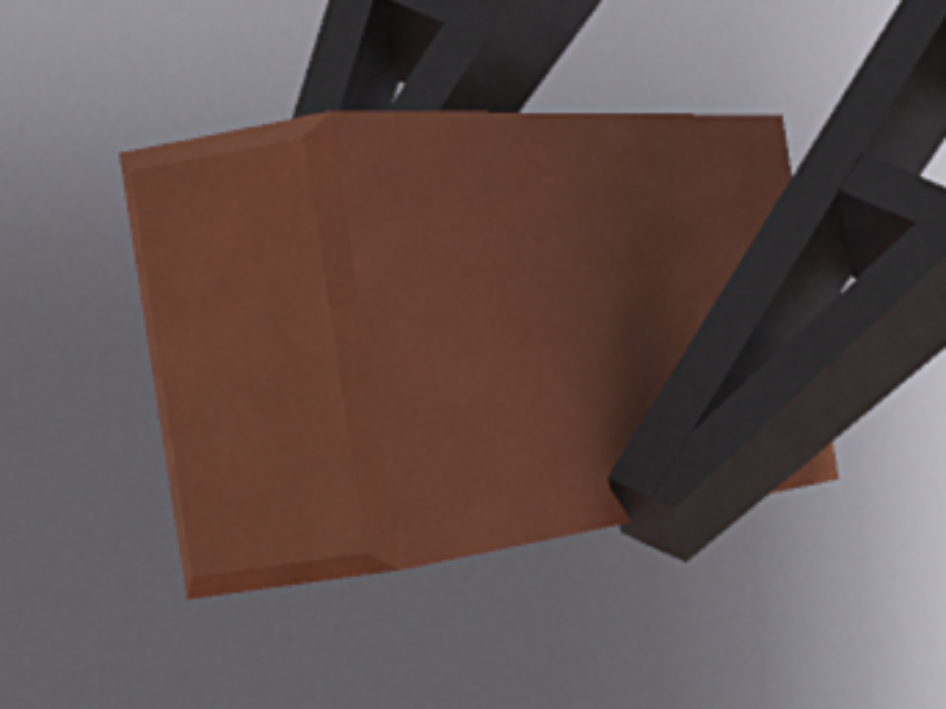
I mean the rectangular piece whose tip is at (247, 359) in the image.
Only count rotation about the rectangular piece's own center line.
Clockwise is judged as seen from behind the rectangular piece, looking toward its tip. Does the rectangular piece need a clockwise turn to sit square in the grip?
No

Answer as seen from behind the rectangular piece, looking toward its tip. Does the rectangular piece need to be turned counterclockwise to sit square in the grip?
Yes
